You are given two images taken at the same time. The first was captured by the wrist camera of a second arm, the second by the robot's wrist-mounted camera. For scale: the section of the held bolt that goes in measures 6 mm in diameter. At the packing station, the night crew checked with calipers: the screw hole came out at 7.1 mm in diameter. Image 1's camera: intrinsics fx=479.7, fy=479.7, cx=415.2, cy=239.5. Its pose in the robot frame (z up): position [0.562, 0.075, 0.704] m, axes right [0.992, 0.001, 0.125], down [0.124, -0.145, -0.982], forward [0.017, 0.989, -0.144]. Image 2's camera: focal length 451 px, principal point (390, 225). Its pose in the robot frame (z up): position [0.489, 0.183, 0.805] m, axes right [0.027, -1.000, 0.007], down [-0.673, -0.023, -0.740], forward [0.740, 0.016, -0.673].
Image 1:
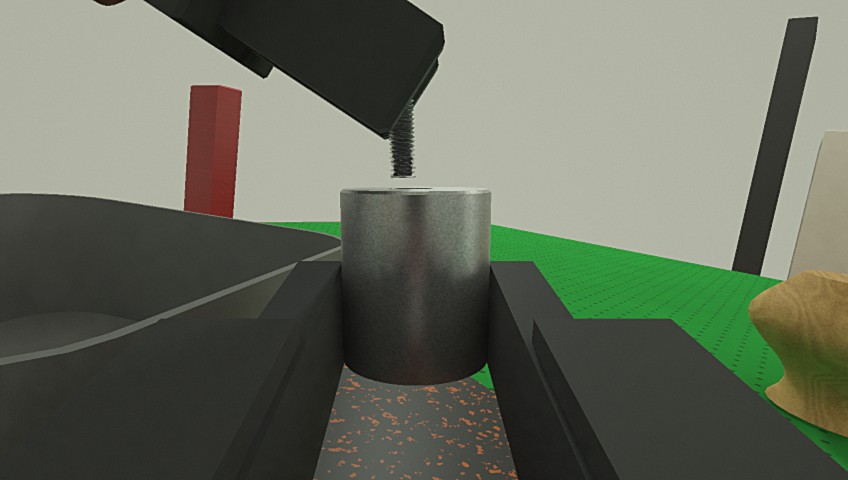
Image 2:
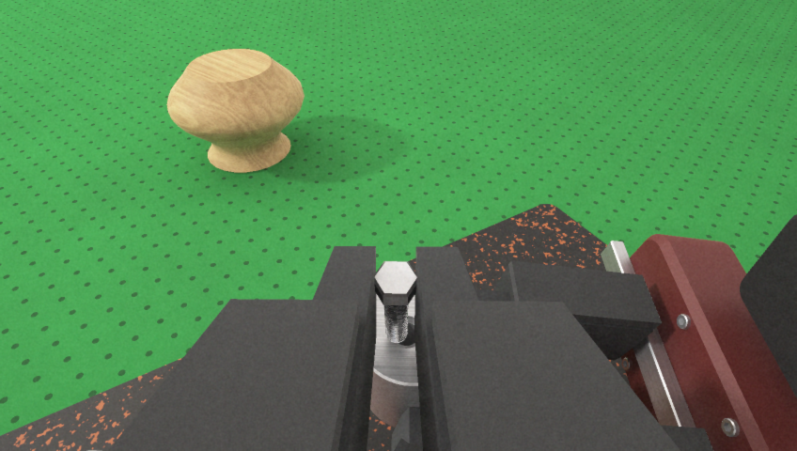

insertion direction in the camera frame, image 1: [0.00, 0.99, 0.14]
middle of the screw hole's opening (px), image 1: (410, 188)
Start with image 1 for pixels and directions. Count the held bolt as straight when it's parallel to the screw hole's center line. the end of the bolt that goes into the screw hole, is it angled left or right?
right
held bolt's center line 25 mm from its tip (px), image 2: (395, 285)
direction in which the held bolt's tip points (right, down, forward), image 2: [0.02, 0.62, 0.78]
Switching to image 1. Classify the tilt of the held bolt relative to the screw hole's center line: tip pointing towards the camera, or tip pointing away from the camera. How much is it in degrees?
towards, 1 deg
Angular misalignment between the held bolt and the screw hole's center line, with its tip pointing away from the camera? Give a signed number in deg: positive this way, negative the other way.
-1
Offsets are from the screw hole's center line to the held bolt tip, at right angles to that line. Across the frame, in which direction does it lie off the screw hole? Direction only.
left
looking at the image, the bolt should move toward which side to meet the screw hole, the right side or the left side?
the right side
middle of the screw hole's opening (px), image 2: (406, 331)
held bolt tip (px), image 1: (403, 177)
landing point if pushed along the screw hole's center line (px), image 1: (403, 188)
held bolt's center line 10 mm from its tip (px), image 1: (401, 132)
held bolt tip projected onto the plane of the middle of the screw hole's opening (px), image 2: (396, 337)
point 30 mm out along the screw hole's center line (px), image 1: (410, 44)
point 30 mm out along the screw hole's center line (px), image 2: (408, 268)
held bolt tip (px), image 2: (396, 333)
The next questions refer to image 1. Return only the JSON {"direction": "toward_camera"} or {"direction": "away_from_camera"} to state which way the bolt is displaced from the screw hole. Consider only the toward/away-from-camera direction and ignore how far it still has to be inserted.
{"direction": "away_from_camera"}
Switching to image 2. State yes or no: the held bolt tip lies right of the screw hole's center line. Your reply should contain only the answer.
no
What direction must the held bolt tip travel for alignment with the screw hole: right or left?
right
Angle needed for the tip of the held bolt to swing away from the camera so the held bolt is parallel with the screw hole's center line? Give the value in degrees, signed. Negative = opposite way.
-2
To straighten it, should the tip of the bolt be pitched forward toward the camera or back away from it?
The tip should be pitched forward toward the camera.
